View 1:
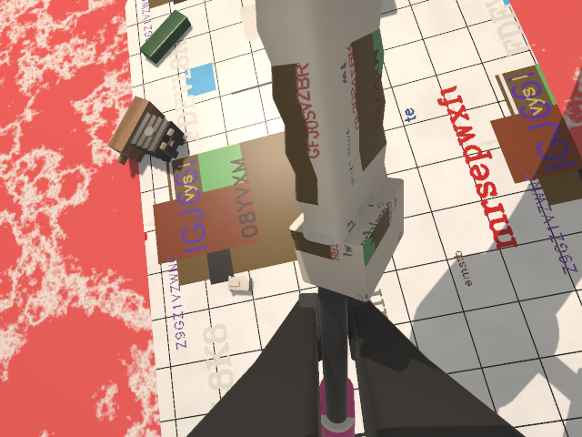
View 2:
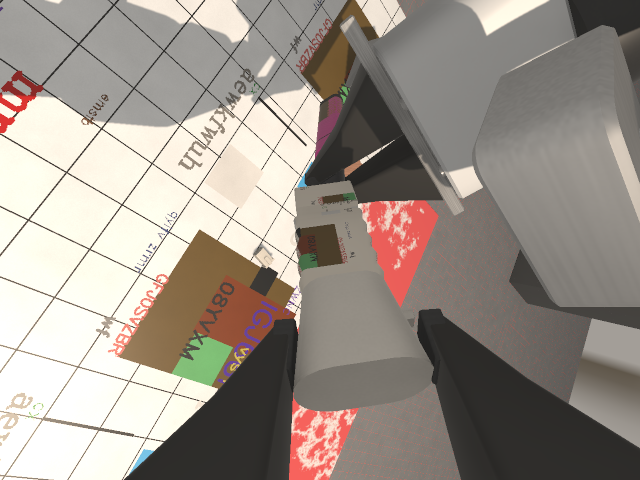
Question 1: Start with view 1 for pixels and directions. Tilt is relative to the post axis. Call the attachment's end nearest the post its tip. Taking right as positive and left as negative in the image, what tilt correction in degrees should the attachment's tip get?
-6°
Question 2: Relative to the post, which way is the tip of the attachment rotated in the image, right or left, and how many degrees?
Right, 6 degrees
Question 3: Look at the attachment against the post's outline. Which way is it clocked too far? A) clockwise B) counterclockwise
A
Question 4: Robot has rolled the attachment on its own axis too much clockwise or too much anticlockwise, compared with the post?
clockwise
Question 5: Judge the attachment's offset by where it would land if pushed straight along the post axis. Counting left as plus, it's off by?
-5.4 mm
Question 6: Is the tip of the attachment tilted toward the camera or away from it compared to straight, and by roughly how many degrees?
Away from the camera, 6°
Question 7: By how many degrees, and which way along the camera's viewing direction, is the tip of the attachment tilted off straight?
6° away from the camera
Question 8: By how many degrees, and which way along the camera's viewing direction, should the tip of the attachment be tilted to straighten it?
6° toward the camera
